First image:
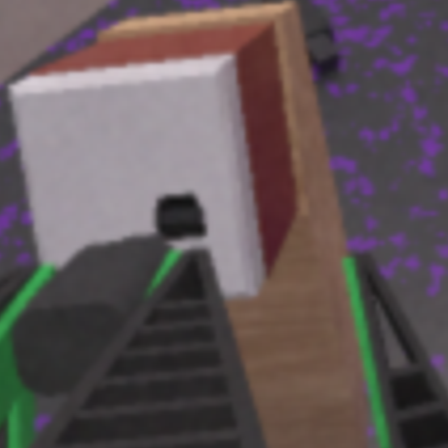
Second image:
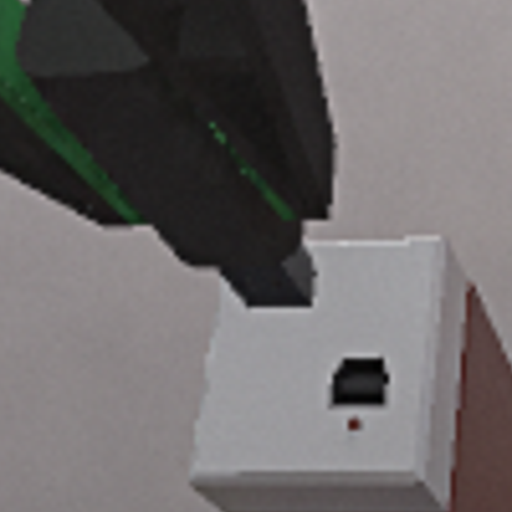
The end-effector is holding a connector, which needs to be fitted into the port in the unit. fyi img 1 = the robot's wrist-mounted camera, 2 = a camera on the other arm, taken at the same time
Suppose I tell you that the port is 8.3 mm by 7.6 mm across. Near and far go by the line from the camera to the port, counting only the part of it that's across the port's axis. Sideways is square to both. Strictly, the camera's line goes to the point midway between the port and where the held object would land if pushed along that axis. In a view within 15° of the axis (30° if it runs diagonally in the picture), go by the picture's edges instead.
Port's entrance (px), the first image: x=179, y=217
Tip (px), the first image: x=146, y=258
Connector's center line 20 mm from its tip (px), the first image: x=116, y=295
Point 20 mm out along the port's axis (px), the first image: x=156, y=245
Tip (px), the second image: x=284, y=281
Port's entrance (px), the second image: x=359, y=381
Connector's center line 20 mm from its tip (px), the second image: x=211, y=182
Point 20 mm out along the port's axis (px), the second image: x=307, y=311
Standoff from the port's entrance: 2.74 cm
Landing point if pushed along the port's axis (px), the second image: x=359, y=382
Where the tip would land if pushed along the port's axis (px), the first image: x=179, y=217
